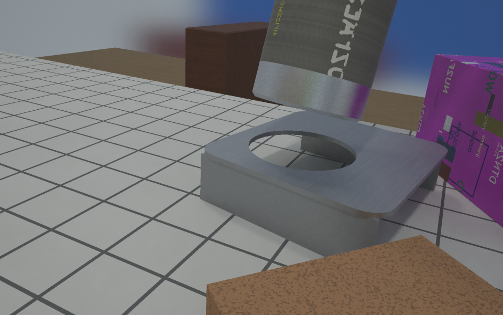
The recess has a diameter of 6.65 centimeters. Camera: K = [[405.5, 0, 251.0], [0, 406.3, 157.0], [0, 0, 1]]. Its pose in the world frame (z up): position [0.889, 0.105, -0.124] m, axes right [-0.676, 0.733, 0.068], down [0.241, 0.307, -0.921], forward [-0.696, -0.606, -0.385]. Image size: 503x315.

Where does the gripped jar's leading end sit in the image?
[305, 108]
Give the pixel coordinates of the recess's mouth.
[302, 148]
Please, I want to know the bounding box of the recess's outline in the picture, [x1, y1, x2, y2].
[248, 130, 356, 170]
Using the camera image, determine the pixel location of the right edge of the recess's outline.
[356, 154]
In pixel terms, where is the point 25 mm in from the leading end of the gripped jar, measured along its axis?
[316, 65]
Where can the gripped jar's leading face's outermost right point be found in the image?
[356, 121]
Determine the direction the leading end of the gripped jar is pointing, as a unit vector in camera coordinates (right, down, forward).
[-0.24, 0.95, 0.18]
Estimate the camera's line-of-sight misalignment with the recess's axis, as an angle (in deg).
69°
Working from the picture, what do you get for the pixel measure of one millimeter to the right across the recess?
1.6
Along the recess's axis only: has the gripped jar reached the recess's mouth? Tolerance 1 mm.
No
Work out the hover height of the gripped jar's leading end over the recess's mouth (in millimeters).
27 mm
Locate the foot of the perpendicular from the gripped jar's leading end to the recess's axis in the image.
[307, 106]
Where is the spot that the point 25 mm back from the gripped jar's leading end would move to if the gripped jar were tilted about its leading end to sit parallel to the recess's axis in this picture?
[310, 65]
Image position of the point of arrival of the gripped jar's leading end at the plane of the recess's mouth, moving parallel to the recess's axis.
[300, 151]
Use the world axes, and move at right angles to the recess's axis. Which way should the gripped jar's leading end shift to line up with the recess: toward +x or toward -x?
-x
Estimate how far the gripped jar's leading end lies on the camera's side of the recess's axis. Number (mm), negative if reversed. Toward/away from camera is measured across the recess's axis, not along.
5
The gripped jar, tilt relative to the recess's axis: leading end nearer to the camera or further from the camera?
Nearer
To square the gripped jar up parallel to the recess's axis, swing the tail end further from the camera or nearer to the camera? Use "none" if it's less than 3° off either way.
Nearer
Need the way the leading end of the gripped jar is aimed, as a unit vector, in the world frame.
[0.27, 0.01, -0.96]
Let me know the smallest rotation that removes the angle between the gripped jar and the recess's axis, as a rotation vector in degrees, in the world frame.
[0, 16, 0]
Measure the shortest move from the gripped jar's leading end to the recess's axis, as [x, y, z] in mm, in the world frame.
[-5.1, -2.3, 0.0]
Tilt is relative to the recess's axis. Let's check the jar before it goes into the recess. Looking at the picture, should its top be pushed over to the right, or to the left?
Left
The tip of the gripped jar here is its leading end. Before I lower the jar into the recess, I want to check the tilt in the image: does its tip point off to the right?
No
